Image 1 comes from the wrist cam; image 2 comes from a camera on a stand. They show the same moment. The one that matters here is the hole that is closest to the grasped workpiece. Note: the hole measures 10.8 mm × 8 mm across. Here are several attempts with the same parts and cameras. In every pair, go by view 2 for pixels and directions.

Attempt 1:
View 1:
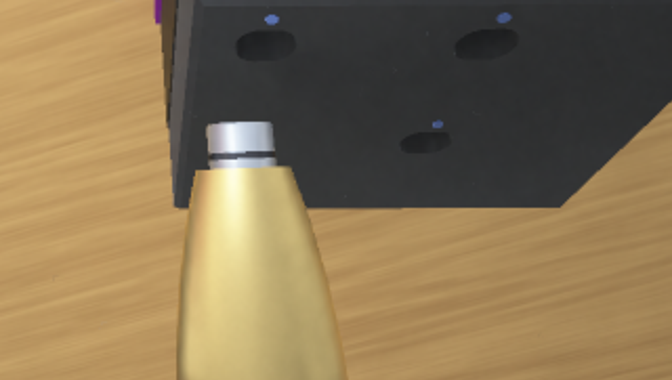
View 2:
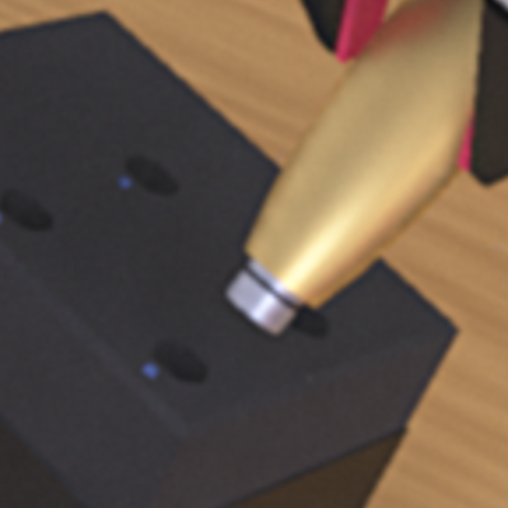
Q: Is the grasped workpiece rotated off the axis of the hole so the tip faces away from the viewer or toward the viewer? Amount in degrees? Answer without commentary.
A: 27° toward

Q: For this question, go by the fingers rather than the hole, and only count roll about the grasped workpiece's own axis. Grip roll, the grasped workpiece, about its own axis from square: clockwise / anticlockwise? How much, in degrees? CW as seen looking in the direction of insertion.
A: 1° clockwise

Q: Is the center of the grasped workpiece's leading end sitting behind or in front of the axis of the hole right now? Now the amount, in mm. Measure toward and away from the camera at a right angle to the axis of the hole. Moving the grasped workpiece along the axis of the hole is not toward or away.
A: 0.7 mm in front

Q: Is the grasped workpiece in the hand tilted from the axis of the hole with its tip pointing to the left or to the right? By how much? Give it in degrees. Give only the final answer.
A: 12° left

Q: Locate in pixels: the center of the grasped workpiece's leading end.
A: (251,313)

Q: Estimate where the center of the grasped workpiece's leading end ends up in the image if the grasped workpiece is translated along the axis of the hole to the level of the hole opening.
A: (217,382)

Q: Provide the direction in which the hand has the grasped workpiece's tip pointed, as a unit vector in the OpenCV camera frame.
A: [-0.62, 0.78, 0.07]

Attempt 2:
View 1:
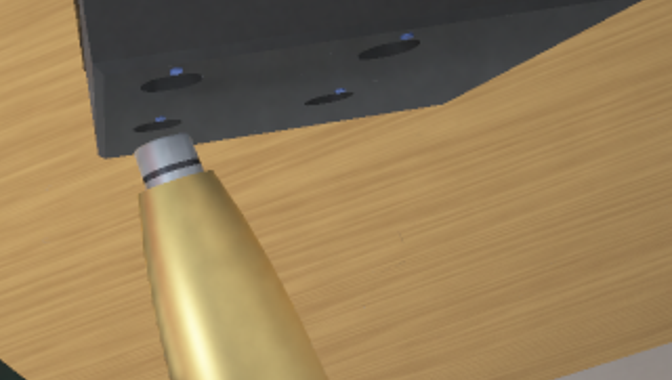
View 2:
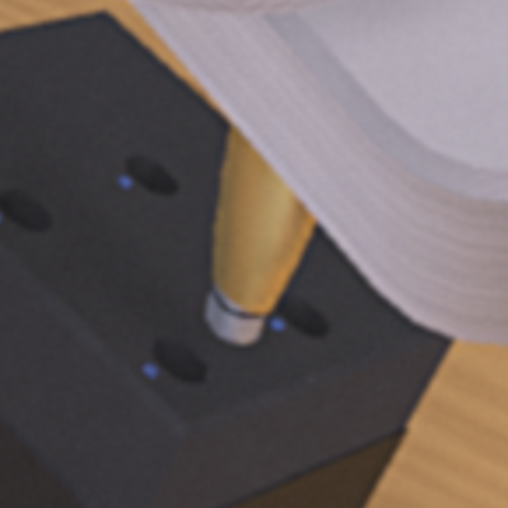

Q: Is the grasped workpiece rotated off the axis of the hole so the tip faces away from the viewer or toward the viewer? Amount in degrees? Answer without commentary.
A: 4° toward

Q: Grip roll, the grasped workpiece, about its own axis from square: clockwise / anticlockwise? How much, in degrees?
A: 29° clockwise

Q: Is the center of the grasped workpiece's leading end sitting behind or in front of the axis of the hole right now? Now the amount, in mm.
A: 2.4 mm behind

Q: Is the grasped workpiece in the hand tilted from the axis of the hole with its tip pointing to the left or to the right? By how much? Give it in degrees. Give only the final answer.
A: 9° right

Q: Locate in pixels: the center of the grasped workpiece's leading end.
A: (231,325)

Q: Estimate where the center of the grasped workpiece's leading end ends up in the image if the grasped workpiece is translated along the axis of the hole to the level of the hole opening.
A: (211,366)

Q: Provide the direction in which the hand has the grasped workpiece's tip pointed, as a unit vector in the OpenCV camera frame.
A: [-0.26, 0.85, 0.46]

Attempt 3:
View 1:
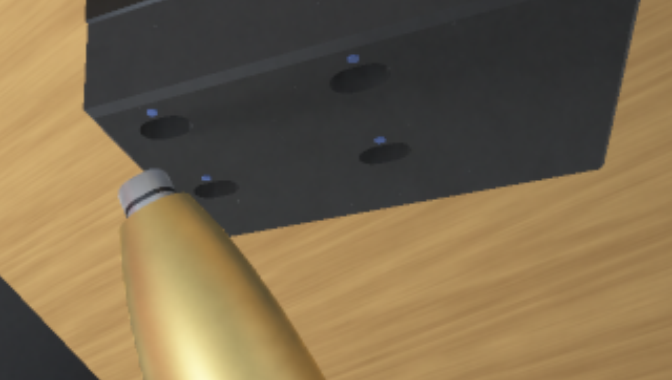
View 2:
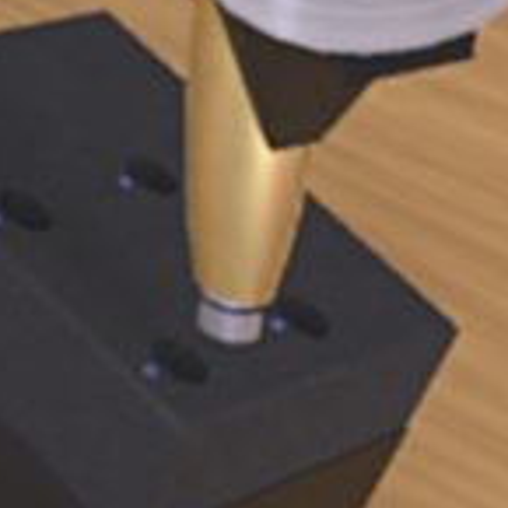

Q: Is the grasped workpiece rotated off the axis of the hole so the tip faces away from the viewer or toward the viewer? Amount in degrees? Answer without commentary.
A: 11° toward

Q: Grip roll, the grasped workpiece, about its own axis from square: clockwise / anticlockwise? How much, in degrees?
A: 20° anticlockwise

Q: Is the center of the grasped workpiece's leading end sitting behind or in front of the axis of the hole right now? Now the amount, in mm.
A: 2.8 mm in front

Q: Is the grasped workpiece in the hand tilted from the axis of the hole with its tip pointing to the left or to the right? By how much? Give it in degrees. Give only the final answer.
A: 19° right

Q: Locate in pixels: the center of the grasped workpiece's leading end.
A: (228,329)

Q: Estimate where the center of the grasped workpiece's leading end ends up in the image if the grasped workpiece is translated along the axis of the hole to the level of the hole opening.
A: (201,383)

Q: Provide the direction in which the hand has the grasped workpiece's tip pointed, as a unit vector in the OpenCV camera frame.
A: [-0.11, 0.93, 0.35]

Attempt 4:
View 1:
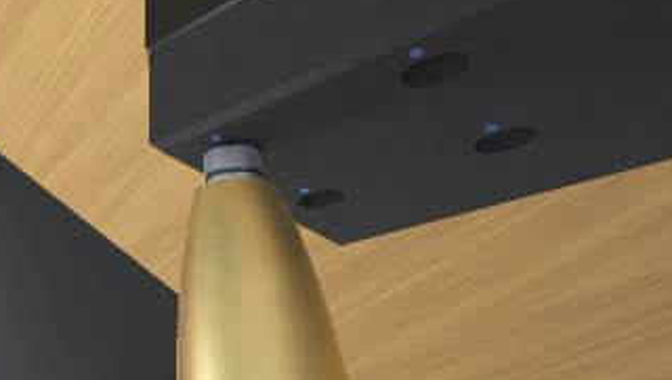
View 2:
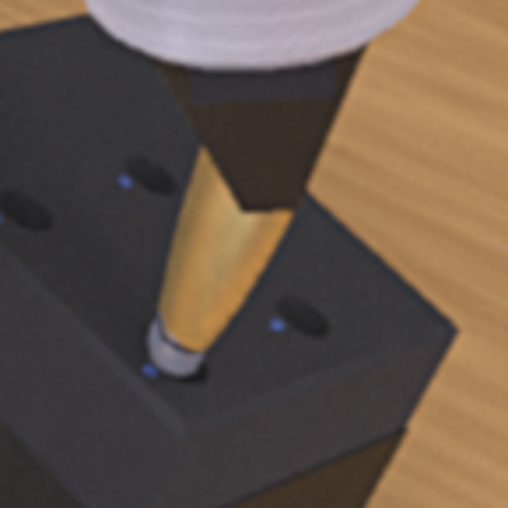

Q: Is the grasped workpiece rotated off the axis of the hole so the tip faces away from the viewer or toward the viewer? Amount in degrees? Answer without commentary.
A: 1° toward

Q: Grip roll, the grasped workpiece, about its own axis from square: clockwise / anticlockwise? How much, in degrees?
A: 8° anticlockwise

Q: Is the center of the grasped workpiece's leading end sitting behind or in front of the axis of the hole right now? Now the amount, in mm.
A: 2.4 mm in front

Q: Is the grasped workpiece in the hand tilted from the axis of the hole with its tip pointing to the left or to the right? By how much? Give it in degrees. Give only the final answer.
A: 2° right

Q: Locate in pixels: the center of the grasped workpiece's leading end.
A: (172,353)

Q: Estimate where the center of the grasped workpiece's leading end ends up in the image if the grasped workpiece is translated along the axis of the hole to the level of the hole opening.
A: (166,364)

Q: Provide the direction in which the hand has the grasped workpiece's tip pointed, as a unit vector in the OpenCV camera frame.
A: [-0.36, 0.77, 0.52]
